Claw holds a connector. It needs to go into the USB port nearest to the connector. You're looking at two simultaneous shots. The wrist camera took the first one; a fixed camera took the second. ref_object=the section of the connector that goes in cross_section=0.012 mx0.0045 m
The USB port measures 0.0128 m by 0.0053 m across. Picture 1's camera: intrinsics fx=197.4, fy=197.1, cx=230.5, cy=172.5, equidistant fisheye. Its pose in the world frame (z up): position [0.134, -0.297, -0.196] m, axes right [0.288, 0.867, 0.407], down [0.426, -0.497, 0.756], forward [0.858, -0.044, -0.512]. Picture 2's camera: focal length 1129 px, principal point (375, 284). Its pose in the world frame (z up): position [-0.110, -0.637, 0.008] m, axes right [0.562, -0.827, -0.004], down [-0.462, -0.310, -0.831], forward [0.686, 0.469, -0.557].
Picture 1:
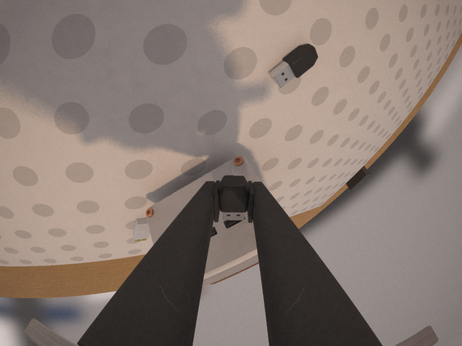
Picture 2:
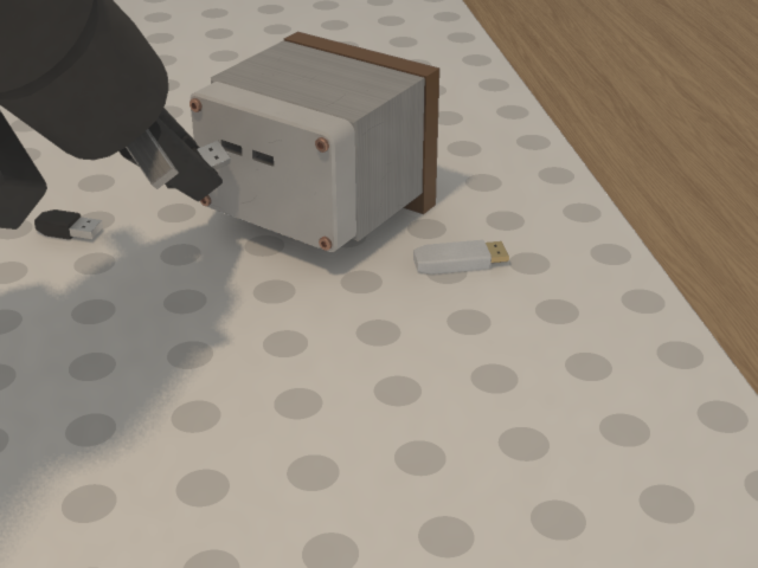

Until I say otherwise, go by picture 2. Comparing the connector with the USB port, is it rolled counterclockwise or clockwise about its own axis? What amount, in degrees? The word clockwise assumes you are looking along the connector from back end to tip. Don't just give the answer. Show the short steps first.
Across its tip, its midline runs from (217, 142) to (230, 160)
Matched to the USB port, that would run from (218, 146) to (230, 156)
So it's rolled about 24° clockwise
=> 24° clockwise
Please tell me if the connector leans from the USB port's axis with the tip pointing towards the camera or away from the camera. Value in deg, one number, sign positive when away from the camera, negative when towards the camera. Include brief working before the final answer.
If it were straight, the connector would be seen about 49° from end-on
It's seen about 71° from end-on
Its back end leans 71 - 49 = 22° away from the camera, so its tip points towards the camera
=> -22
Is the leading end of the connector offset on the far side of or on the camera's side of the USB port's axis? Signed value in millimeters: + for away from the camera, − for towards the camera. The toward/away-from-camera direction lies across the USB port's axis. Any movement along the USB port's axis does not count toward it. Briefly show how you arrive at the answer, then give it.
Picture 2: tip at (224, 151), USB port at (231, 147)
Picture 1: tip at (233, 216), USB port at (234, 220)
Let g be the gap along the axis, d the offset away from picture 2's camera, and s the offset downward in picture 2
s ≈ -0.1 mm
In picture 2 it looks 3.9 mm out along the axis: 0.75 g + 0.66 d = 3.9
In picture 1 it looks -1.2 mm across the axis (down is positive): -0.98 d + 0.2 s = -1.2
Solving: g = 4.1 mm, d = 1.2 mm
=> +1.2
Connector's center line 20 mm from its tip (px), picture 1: (233, 196)
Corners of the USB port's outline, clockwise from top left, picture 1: (223, 221), (241, 211), (245, 218), (226, 229)
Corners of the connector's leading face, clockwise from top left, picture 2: (217, 139), (231, 157), (230, 163), (217, 145)
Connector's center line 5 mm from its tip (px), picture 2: (214, 155)
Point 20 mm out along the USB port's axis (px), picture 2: (203, 164)
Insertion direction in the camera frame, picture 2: [0.56, -0.46, 0.69]
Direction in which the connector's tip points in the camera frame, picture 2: [0.82, -0.42, 0.38]
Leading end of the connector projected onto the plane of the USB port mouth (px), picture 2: (229, 148)
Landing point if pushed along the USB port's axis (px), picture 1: (235, 218)
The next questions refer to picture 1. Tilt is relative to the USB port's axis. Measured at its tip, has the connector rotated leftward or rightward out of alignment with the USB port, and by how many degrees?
Leftward, 16°
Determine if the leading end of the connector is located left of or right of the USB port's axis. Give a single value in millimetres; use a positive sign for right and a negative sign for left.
+0.7
